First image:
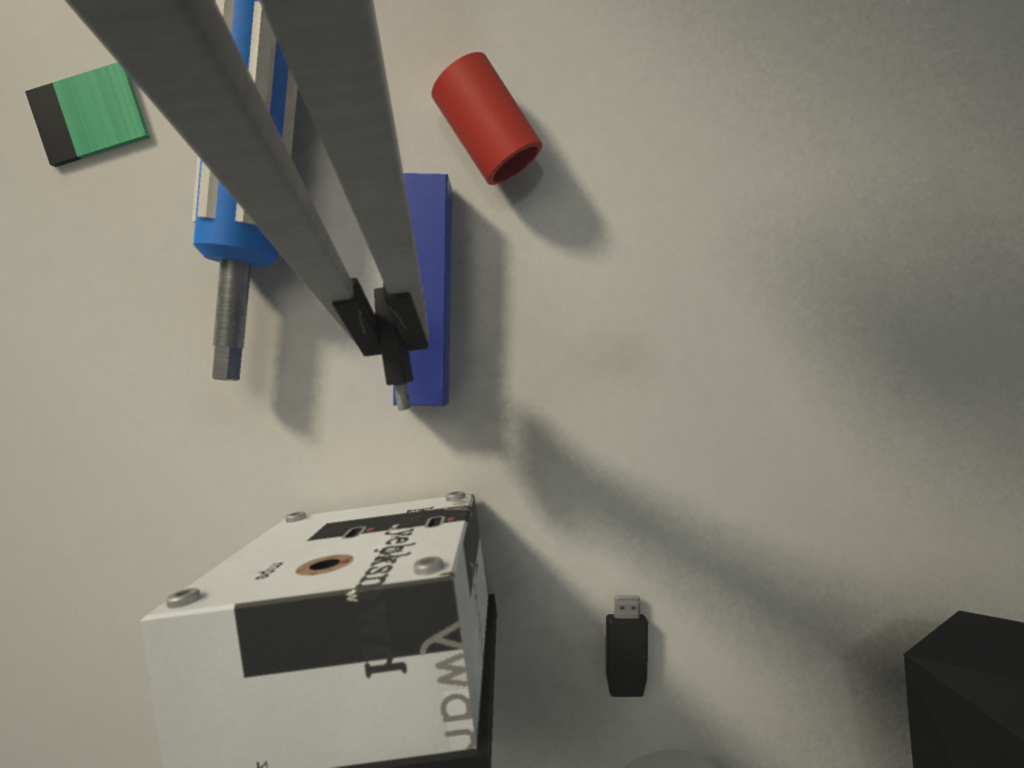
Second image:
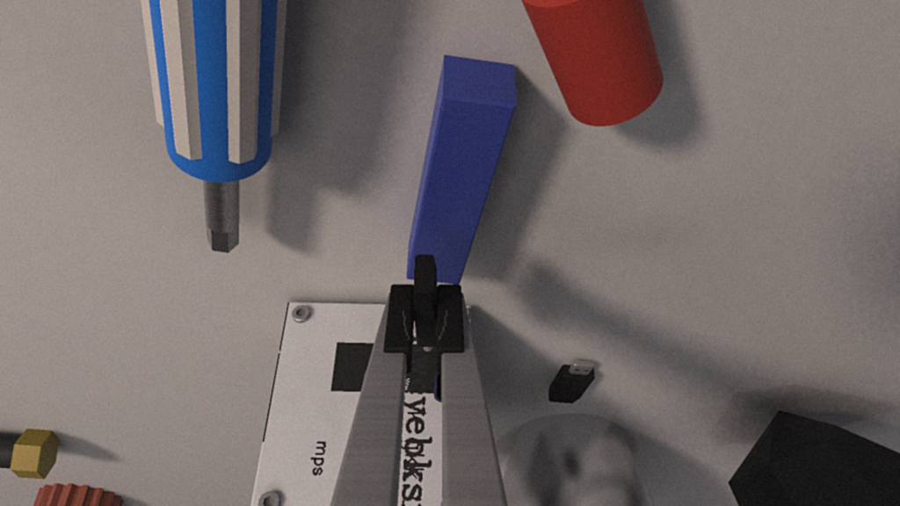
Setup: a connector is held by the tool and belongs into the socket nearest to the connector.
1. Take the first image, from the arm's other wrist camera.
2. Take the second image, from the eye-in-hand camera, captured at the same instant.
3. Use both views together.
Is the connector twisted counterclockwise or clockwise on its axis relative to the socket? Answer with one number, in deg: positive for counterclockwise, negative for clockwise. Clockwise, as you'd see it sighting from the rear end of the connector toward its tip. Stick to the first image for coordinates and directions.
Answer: 1

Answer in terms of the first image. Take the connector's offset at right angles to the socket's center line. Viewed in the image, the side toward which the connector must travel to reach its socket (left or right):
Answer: Right

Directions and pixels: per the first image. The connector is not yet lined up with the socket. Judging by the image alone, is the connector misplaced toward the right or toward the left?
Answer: Toward the left
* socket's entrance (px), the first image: (434, 522)
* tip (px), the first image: (404, 409)
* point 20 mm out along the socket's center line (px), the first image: (425, 449)
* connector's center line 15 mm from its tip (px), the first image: (395, 353)
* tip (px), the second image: (428, 338)
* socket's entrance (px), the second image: (441, 386)
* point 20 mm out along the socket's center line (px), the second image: (442, 356)
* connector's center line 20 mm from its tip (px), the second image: (425, 300)
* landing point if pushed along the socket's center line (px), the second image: (429, 387)
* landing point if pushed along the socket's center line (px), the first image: (420, 524)

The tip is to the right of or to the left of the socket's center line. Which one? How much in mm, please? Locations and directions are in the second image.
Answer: 3.9 mm left
